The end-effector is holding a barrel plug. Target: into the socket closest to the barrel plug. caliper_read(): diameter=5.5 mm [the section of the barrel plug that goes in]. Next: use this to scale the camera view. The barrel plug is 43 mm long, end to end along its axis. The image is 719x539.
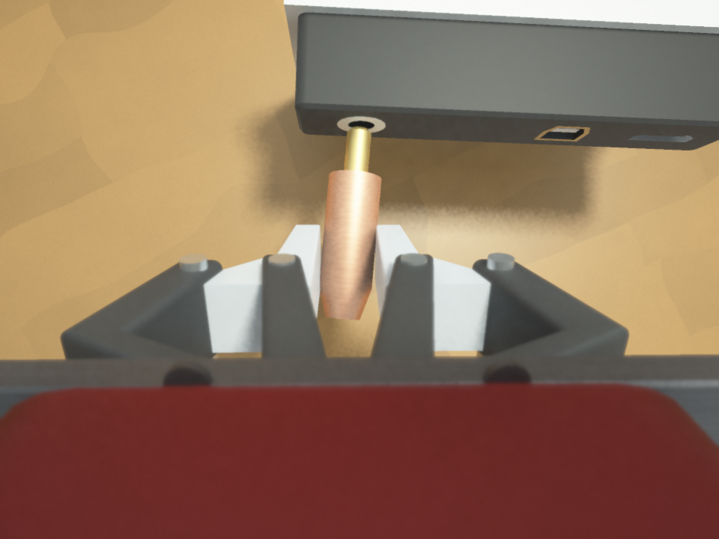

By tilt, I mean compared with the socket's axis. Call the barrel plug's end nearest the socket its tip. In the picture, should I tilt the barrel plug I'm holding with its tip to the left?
Yes
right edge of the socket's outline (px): [374, 125]
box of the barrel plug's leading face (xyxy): [351, 126, 367, 132]
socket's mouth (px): [361, 125]
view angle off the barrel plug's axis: 71°

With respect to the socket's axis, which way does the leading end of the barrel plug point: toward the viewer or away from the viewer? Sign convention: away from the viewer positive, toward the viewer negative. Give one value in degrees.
0
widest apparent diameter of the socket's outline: 27 px
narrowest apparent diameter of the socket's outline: 9 px

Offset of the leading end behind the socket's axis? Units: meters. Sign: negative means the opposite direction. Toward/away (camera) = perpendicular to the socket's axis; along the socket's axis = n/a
-0.0010

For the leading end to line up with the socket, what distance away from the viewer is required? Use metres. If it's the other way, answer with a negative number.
0.0010
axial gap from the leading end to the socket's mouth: 0.0014 m
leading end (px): [359, 129]
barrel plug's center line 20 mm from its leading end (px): [351, 216]
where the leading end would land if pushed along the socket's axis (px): [359, 123]
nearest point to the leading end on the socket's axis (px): [361, 131]
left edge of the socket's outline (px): [348, 124]
